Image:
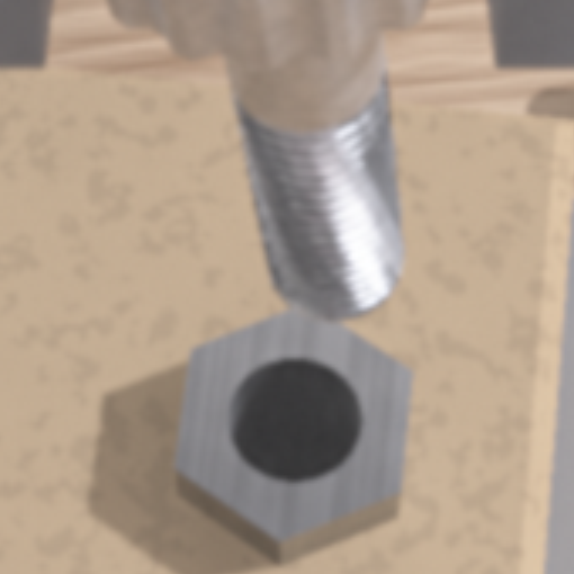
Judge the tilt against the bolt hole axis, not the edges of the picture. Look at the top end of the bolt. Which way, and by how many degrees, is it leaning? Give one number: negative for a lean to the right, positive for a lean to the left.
+5°

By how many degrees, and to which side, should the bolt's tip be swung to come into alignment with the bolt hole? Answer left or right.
5 degrees, left

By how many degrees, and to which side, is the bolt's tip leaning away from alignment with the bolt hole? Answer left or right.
5 degrees, right

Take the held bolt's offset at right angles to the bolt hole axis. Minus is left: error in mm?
2.2 mm

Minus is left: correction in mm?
-2.2 mm

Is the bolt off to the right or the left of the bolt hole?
It's off to the right.

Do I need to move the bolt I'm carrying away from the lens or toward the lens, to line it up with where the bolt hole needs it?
I need to move it away from the lens.
